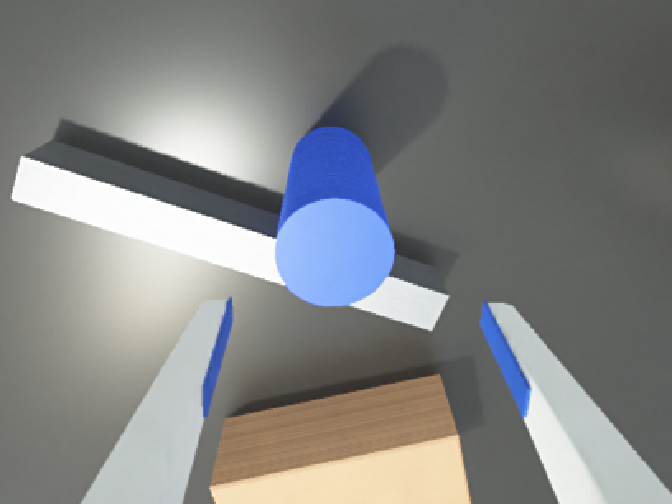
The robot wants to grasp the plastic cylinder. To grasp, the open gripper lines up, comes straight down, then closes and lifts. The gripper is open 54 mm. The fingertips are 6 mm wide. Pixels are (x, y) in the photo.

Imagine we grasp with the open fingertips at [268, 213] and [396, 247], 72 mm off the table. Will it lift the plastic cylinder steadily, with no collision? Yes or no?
Yes
